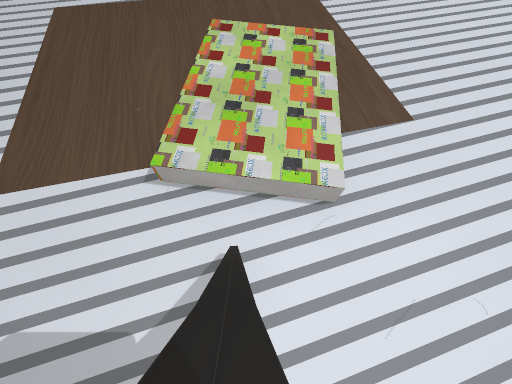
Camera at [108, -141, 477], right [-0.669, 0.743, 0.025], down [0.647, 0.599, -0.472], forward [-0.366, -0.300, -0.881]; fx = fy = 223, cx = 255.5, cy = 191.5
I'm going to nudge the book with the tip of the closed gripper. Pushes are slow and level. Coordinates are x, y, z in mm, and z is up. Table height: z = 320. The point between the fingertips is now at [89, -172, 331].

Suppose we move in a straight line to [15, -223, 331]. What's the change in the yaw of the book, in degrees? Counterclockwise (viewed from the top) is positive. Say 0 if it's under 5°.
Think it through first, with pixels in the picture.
The push goes from [234, 251] to [253, 144].
In the picture, it goes mostly up.
The center of mass is at [261, 93].
The push's line passes through the center of mass.
Pushing up, through the center of mass, slides it with almost no turn.
Answer: 0
